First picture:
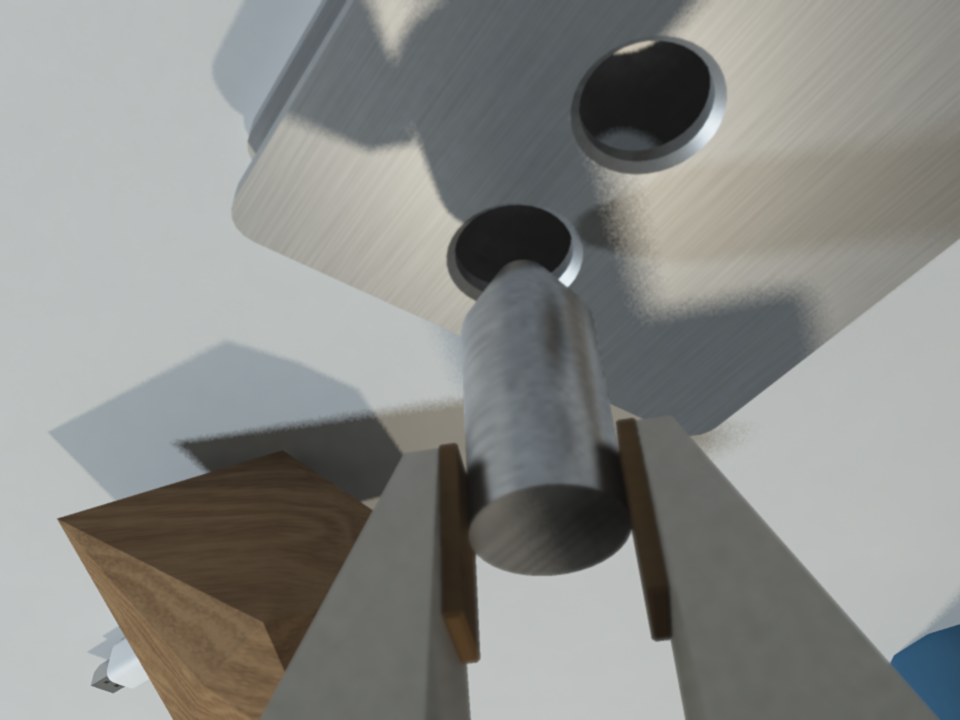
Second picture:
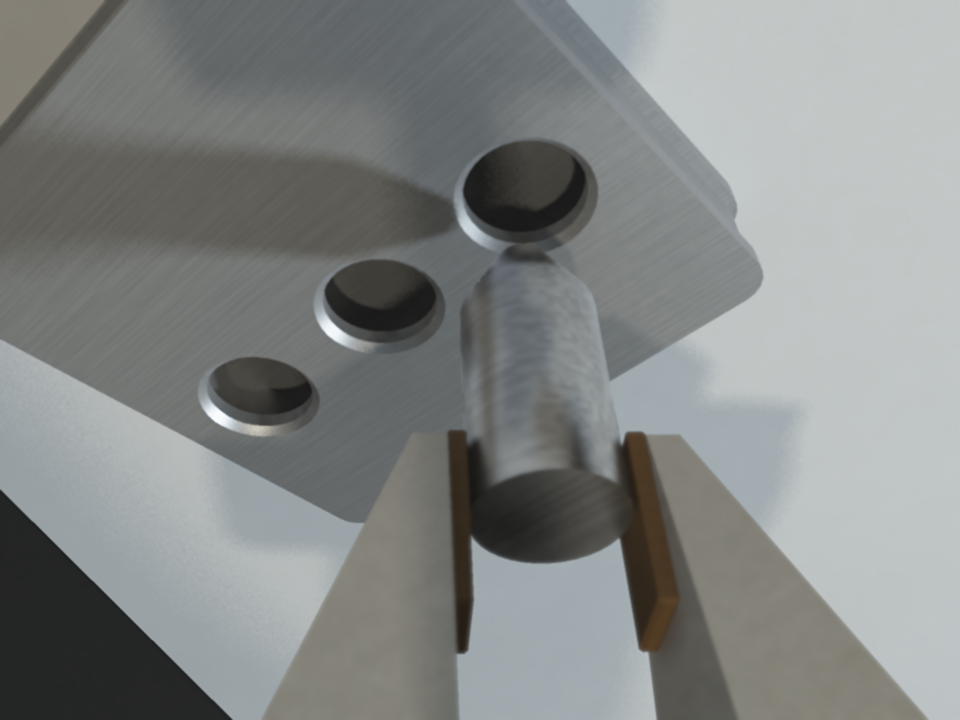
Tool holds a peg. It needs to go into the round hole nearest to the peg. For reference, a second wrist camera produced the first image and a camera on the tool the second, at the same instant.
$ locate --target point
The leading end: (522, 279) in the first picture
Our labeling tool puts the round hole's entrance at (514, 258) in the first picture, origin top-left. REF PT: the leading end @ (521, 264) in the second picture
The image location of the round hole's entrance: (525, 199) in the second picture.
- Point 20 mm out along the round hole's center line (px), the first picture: (523, 342)
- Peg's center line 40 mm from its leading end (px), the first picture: (545, 487)
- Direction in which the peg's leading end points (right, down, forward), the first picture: [-0.04, -0.71, 0.70]
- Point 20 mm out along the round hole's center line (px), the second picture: (536, 283)
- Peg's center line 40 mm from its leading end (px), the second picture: (545, 473)
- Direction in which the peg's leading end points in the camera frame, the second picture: [-0.04, -0.71, 0.70]
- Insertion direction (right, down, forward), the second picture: [-0.04, -0.71, 0.70]
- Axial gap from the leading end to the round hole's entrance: 10.6 mm
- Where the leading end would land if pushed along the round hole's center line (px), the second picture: (516, 221)
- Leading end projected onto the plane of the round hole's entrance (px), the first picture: (517, 237)

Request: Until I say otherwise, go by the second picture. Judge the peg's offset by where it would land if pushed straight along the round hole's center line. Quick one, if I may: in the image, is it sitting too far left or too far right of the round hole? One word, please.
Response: left

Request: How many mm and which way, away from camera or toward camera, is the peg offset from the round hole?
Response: 4.1 mm away from the camera.

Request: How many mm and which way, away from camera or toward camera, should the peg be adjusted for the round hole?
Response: 4.1 mm toward the camera.

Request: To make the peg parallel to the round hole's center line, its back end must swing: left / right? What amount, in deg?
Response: 0°

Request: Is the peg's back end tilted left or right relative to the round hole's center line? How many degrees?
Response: 0°

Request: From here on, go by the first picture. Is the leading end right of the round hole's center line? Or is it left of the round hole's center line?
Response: Right

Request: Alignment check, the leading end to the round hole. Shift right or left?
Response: Left
